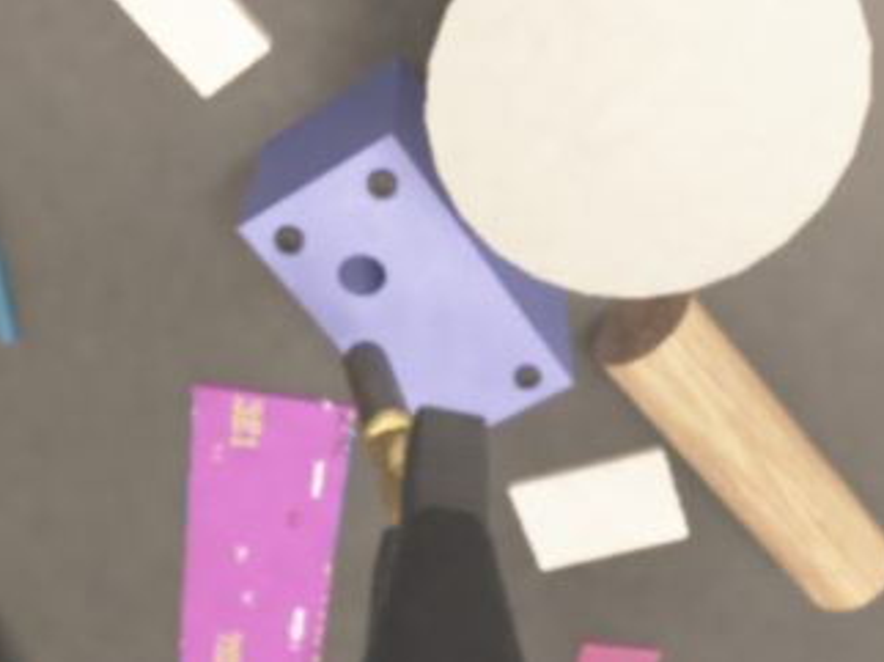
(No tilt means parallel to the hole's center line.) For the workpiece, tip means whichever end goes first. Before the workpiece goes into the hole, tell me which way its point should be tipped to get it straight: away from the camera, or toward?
Toward

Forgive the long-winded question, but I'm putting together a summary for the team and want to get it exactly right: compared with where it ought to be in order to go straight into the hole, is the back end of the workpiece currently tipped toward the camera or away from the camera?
Toward

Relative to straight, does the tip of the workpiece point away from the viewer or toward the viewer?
away

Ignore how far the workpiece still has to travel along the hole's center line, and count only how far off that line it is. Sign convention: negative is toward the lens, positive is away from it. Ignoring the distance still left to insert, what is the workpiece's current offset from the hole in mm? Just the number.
3

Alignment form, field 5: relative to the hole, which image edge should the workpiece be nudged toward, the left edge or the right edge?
Left edge

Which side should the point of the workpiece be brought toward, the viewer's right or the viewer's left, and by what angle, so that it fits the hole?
The viewer's right, 8°

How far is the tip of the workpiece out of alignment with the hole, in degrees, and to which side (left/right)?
8 degrees, left
